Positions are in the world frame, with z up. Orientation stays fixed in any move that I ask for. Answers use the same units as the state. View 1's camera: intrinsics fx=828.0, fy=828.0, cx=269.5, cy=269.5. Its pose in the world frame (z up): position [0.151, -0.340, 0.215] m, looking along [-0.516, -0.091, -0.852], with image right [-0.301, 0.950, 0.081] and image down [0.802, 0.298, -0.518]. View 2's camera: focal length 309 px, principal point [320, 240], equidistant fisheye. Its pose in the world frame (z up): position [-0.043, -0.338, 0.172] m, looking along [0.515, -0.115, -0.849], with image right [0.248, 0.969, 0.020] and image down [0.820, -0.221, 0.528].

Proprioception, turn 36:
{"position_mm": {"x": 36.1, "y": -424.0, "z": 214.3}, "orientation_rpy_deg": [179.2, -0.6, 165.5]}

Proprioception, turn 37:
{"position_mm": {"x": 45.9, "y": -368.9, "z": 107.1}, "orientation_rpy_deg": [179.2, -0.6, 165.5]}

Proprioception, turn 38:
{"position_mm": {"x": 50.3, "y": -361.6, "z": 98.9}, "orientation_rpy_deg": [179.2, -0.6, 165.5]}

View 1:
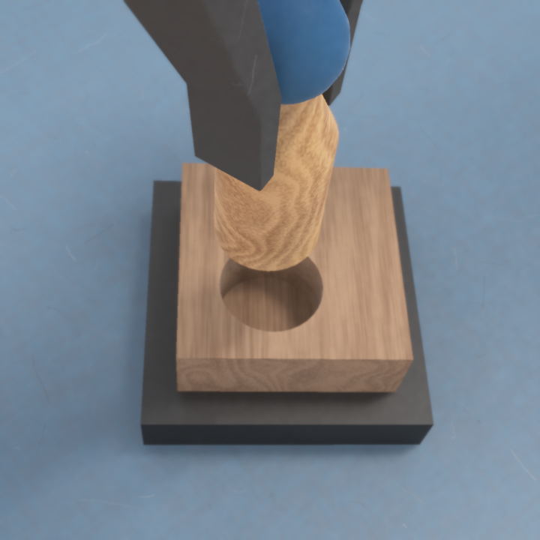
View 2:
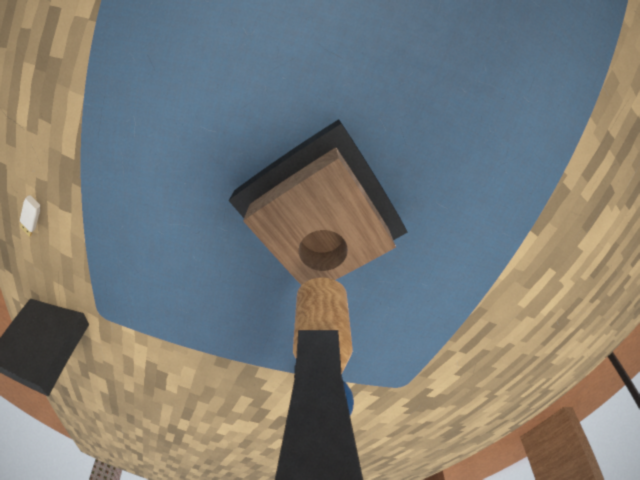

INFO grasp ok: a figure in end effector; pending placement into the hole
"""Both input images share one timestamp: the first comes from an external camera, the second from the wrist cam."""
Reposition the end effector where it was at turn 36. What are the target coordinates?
{"x": 36.1, "y": -424.0, "z": 214.3}
